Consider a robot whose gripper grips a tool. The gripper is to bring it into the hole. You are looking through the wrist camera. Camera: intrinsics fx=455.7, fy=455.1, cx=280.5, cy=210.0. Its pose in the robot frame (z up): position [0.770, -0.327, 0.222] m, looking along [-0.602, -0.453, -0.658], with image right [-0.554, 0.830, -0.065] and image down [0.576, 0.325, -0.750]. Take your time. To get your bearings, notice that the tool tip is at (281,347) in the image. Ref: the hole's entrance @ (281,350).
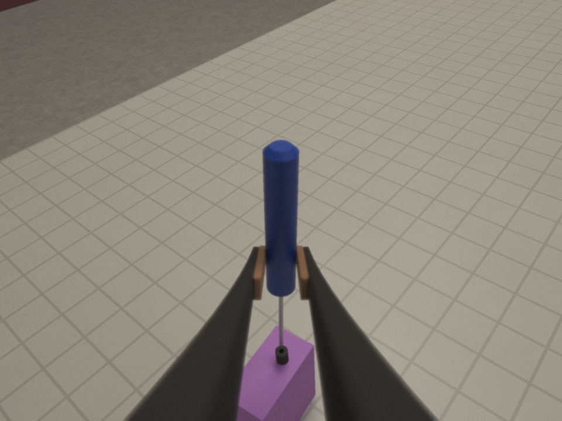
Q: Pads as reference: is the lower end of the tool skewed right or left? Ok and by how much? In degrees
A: 0°
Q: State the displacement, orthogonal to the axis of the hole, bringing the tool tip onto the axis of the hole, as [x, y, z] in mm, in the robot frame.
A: [0.1, 0.1, 0.0]
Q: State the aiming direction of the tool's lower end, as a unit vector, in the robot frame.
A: [0.08, -0.03, -1.00]
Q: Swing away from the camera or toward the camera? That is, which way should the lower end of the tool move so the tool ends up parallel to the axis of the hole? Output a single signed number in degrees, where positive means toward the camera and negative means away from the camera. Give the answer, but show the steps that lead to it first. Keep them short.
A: If it were straight, the tool would be seen about 32° from end-on
It's seen about 35° from end-on
Its tail end leans 35 - 32 = 3° away from the camera, so its lower end points toward the camera
Answer: -3
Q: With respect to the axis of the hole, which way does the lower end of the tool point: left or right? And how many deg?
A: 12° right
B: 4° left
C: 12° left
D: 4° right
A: B
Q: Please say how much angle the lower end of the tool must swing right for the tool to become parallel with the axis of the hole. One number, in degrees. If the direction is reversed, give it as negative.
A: 4
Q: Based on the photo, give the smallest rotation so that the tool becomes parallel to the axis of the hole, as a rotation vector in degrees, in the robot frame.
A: [2, 4, 0]
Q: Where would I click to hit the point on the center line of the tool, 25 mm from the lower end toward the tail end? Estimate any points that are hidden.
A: (281,308)
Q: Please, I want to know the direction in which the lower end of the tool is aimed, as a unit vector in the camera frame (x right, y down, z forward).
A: [0.00, 0.78, 0.62]
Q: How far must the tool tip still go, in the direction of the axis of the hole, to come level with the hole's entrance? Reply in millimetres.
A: 2.4 mm
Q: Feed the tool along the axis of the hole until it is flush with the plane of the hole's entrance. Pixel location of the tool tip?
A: (281,350)
